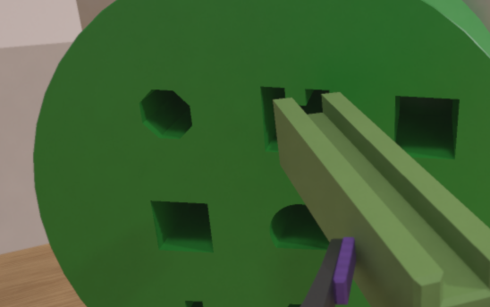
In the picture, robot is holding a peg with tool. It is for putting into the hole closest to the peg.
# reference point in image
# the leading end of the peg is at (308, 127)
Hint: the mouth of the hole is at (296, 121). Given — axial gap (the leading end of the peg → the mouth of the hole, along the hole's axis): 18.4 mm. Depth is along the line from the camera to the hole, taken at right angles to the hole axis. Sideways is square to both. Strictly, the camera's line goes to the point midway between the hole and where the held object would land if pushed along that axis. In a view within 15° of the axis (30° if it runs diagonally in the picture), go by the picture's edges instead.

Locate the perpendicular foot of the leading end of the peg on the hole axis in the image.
(284, 143)

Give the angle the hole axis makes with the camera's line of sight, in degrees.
22

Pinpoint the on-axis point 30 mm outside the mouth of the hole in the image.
(276, 159)

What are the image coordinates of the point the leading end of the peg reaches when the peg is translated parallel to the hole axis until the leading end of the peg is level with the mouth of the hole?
(318, 106)

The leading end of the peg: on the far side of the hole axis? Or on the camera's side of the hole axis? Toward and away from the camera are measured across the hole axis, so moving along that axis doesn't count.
Camera's side

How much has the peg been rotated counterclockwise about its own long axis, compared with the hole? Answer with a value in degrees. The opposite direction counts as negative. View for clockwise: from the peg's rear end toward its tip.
3

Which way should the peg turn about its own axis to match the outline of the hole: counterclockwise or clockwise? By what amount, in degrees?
3° clockwise

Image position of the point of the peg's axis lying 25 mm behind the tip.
(335, 159)

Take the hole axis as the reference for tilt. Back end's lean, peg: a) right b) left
a

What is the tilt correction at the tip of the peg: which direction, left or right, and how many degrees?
Right, 21°
